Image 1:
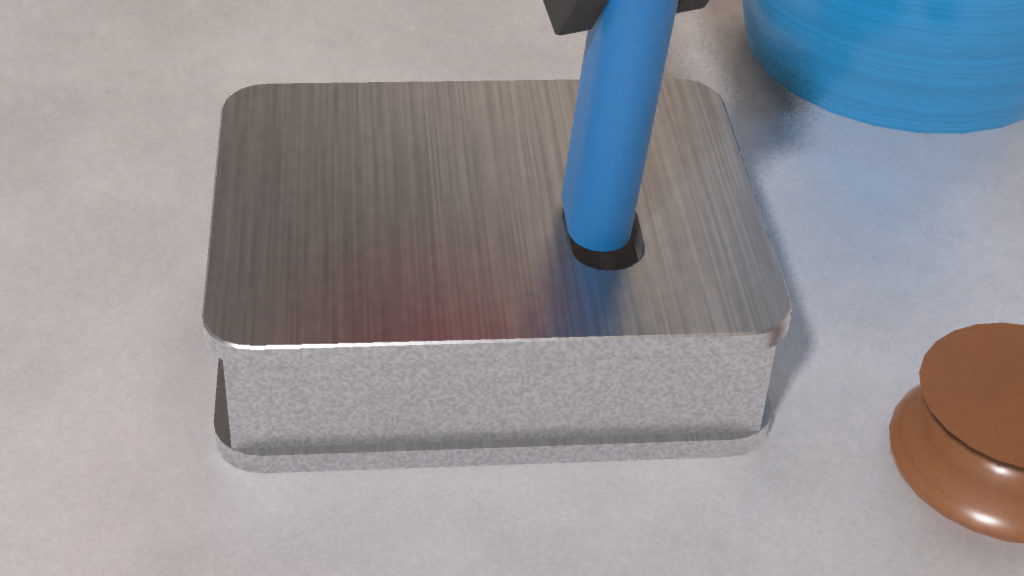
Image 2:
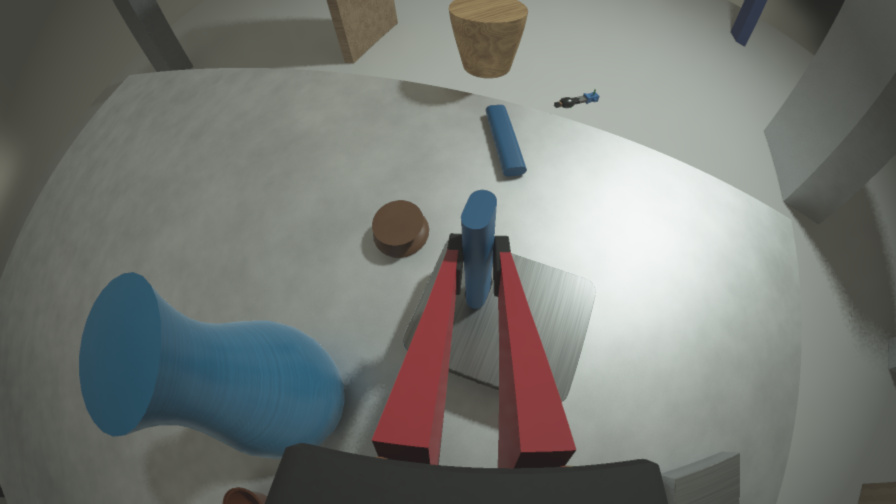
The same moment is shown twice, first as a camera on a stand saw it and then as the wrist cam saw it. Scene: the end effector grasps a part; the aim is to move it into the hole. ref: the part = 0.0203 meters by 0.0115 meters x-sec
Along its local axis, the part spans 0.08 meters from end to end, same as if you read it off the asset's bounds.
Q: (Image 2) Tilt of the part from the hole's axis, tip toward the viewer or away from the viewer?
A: Toward
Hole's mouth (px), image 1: [603, 231]
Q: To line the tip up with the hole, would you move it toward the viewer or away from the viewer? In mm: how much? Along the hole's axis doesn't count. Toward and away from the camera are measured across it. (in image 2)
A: 4.0 mm away
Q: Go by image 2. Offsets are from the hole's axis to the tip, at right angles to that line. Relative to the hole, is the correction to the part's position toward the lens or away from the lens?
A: Away from the lens
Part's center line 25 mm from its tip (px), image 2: [478, 273]
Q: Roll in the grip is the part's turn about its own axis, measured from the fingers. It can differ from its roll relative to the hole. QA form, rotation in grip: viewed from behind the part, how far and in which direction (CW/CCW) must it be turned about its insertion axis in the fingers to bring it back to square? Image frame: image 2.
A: 17° CCW
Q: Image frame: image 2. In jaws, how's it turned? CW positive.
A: +17°
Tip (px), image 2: [478, 293]
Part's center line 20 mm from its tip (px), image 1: [611, 128]
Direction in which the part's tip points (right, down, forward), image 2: [0.07, 0.52, 0.85]
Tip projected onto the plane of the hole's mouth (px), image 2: [478, 293]
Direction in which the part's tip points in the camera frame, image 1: [-0.10, 0.72, 0.69]
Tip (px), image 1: [595, 214]
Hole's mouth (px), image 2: [478, 287]
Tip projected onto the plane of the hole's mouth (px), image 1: [595, 218]
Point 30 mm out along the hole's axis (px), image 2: [480, 267]
